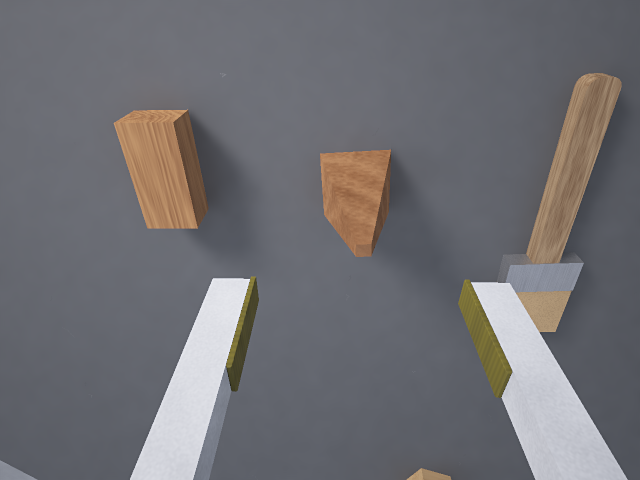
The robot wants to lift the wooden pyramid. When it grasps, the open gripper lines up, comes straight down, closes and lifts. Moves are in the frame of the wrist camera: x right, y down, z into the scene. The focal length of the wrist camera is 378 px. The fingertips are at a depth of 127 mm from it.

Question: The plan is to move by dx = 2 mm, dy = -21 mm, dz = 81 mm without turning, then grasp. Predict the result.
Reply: It's held firmly, and lifts cleanly.

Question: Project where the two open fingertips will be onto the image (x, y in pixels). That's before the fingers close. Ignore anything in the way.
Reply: (285, 230) and (408, 232)

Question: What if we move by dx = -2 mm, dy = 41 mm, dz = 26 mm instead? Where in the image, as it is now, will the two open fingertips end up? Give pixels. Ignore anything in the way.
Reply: (264, 379) and (432, 383)

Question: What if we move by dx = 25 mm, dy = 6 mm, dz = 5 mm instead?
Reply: (330, 302) and (526, 306)

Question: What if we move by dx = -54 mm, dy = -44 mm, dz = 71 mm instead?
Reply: (177, 188) and (306, 189)

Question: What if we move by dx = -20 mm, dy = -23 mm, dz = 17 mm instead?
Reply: (212, 222) and (390, 225)
